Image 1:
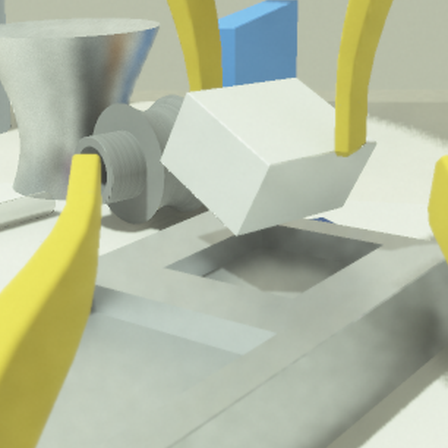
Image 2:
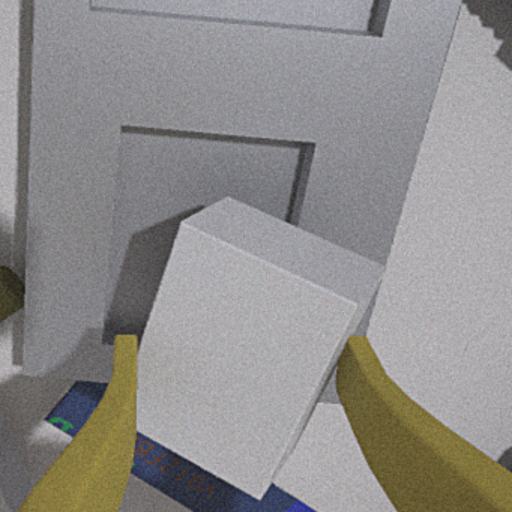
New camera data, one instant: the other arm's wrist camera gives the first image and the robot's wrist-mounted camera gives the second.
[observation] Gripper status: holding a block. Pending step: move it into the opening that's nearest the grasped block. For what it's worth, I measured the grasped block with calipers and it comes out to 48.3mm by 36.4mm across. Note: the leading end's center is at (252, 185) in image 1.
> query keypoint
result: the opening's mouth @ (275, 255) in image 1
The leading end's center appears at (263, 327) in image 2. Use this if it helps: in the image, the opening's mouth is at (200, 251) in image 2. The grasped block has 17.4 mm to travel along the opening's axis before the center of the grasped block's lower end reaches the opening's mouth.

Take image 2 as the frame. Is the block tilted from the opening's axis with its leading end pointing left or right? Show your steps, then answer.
Leading end at (263, 327)
20 mm back along its center line: (231, 358)
If it were straight, that would be at (276, 372)
The difference has a component of 40.4 px left
At about 4.97 px/mm, that's 40.4 / 4.97 = 8.1 mm
Its rear end leans asin(8.1 / 20) = 24° that way, so its leading end points right
Answer: right

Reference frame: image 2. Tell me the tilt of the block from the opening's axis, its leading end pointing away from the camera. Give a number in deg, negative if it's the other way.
13

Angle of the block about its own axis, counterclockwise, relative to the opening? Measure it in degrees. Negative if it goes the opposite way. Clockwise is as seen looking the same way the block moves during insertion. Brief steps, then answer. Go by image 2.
Across its leading end, its midline runs from (194, 293) to (336, 363)
Matched to the opening, that would run from (191, 306) to (341, 350)
So it's rolled about 11° clockwise
Answer: -11

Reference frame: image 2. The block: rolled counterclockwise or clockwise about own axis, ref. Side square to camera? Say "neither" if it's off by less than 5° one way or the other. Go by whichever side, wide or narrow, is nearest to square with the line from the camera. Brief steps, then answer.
Across its leading end, its midline runs from (194, 293) to (336, 363)
Square to the camera, that would run from (207, 272) to (320, 383)
So it's rolled about 20° counterclockwise
Answer: counterclockwise

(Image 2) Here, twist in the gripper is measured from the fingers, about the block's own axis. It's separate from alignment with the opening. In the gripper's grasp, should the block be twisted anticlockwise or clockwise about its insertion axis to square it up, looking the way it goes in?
Anticlockwise

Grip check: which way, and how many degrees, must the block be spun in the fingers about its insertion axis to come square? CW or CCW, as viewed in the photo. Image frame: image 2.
CCW 18°

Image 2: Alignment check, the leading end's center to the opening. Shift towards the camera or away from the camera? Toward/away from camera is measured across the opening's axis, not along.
towards

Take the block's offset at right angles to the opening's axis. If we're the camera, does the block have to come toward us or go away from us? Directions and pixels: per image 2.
toward us

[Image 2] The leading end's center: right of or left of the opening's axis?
right

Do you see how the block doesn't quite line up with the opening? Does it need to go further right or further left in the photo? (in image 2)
It needs to go further left.

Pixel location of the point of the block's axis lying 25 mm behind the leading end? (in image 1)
(283, 118)

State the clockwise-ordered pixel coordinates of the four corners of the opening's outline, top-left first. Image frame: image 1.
(162, 267), (262, 221), (384, 244), (292, 298)

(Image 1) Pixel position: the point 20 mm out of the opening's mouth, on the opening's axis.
(276, 191)

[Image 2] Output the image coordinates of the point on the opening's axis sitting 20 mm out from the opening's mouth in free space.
(206, 286)

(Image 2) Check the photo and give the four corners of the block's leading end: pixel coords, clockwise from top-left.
(229, 198), (384, 267), (294, 445), (164, 376)

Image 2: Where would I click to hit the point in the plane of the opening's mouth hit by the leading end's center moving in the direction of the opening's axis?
(254, 294)

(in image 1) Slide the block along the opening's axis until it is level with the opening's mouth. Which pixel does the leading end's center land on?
(251, 239)
